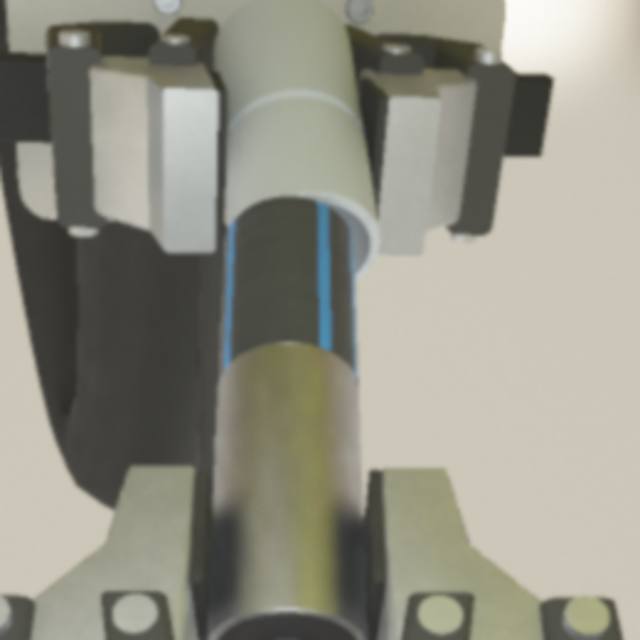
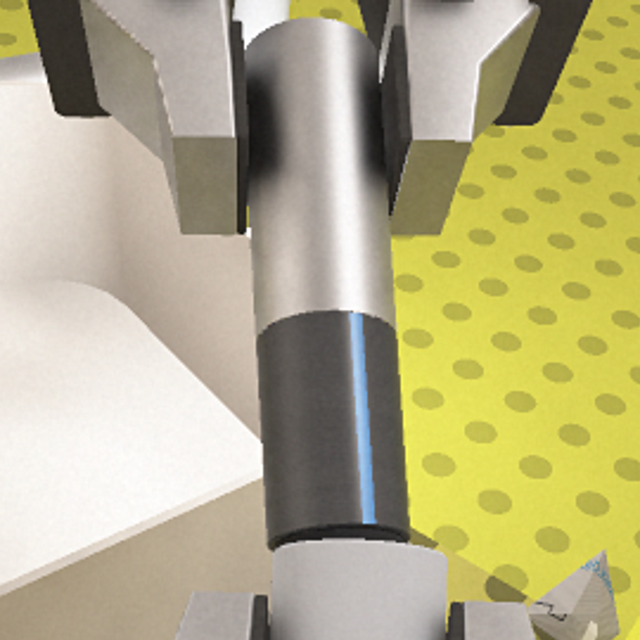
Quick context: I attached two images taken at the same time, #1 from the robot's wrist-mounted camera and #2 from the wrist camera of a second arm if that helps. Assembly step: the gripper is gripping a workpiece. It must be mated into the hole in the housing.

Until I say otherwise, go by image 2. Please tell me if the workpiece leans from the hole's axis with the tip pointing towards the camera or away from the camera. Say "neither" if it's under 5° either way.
neither
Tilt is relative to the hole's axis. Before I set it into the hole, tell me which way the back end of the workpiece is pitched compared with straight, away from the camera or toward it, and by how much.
Away from the camera by 4°
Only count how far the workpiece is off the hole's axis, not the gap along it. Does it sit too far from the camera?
Yes.
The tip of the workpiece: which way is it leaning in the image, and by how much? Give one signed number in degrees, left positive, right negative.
-5°
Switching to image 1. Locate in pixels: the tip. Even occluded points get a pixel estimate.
(289, 246)
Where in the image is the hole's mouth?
(305, 251)
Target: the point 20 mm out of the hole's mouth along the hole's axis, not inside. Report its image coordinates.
(318, 362)
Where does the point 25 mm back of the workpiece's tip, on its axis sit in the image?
(288, 381)
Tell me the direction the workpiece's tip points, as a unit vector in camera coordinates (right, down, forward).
[0.00, -0.87, 0.50]
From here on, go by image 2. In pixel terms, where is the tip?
(339, 545)
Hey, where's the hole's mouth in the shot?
(360, 555)
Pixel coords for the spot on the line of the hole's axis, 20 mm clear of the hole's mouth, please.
(366, 396)
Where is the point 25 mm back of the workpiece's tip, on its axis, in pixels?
(327, 355)
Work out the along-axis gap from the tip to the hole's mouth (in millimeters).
1.6
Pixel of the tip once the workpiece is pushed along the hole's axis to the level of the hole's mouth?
(338, 557)
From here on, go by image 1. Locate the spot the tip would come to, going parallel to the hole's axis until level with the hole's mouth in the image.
(288, 237)
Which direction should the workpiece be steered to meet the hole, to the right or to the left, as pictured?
It should be steered to the right.
